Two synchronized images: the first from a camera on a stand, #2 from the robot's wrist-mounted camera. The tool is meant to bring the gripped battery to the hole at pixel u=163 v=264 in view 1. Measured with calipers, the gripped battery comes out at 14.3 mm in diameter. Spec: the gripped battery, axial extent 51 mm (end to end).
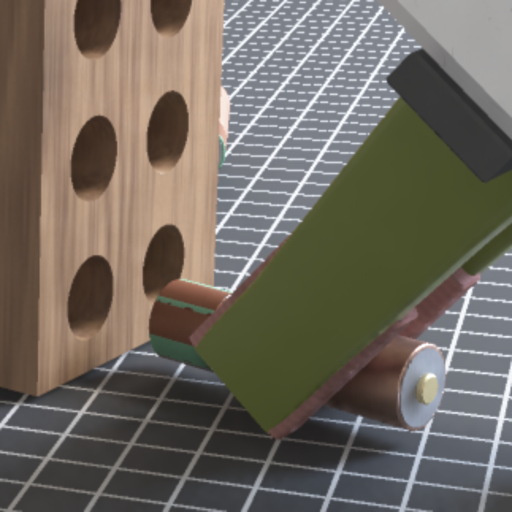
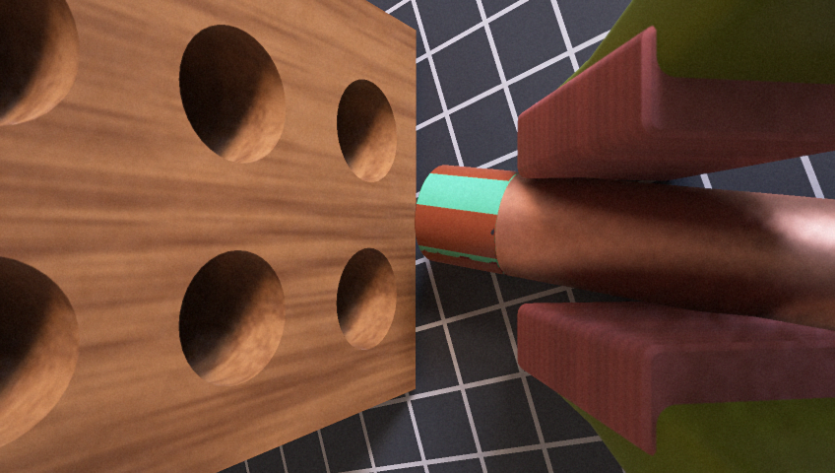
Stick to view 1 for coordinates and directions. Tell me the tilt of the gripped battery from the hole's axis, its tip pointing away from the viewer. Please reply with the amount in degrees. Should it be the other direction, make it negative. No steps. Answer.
8
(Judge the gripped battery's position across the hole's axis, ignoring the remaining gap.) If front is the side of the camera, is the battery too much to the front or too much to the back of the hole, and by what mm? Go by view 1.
Too much to the front, 9.7 mm.
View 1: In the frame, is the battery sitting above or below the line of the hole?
Below
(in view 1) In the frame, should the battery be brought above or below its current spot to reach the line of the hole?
Above
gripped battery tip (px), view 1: (172, 318)
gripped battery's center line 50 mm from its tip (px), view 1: (423, 388)
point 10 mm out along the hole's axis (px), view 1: (212, 274)
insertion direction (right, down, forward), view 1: [-0.77, -0.13, 0.62]
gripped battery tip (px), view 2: (439, 213)
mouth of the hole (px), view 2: (368, 131)
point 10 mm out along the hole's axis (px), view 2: (427, 124)
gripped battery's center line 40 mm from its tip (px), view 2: (745, 255)
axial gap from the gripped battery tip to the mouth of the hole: 9.0 mm
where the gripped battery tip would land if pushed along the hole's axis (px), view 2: (388, 214)
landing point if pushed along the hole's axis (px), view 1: (128, 308)
